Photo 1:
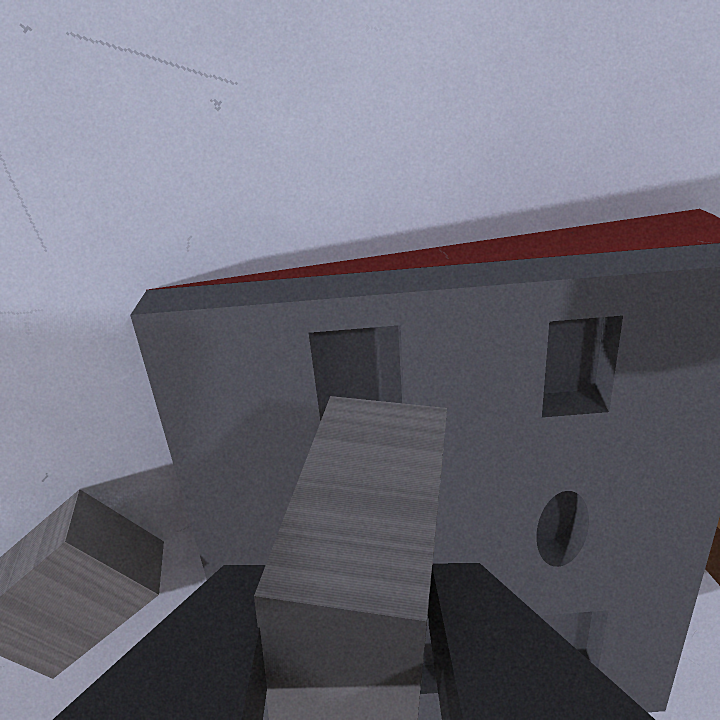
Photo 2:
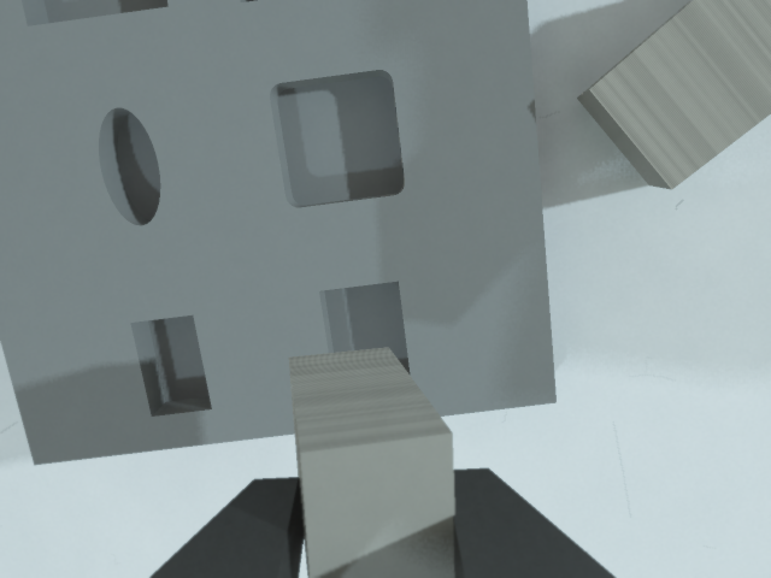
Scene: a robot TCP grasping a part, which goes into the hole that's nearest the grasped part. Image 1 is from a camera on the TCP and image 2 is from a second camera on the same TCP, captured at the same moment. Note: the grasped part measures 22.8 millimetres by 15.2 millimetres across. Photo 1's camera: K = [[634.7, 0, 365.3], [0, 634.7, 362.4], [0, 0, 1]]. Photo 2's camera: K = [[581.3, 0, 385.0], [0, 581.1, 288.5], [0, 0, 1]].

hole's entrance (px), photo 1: (359, 386)
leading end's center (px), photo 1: (385, 470)
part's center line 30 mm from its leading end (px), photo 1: (343, 668)
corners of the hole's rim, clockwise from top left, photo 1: (308, 332), (400, 325), (406, 435), (323, 441)
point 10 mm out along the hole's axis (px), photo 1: (361, 418)
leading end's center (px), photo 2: (343, 423)
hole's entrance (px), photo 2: (366, 342)
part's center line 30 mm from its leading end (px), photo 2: (380, 536)
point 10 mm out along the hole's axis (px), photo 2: (364, 358)
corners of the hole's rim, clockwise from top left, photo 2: (319, 291), (398, 281), (412, 392), (336, 401)
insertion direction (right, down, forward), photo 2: [0.00, -0.20, 0.98]
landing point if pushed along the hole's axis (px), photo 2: (353, 363)
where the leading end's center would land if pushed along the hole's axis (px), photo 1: (376, 366)
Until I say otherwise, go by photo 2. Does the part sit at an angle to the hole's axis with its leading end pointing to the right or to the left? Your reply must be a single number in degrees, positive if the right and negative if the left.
-11
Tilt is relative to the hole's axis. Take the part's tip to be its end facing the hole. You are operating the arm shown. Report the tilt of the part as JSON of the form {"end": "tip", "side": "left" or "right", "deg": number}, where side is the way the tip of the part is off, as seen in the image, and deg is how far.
{"end": "tip", "side": "left", "deg": 11}
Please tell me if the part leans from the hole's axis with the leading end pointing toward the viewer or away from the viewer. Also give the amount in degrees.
away, 3°
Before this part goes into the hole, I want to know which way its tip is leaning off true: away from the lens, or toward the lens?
Away from the lens
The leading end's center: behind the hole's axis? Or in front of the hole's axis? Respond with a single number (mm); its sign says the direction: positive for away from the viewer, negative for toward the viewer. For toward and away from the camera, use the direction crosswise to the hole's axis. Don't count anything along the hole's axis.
4.6
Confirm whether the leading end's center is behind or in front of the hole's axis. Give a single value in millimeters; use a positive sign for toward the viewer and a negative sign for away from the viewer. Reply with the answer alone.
-4.6
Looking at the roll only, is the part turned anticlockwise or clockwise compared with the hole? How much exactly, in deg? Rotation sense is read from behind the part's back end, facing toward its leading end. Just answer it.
clockwise, 5°
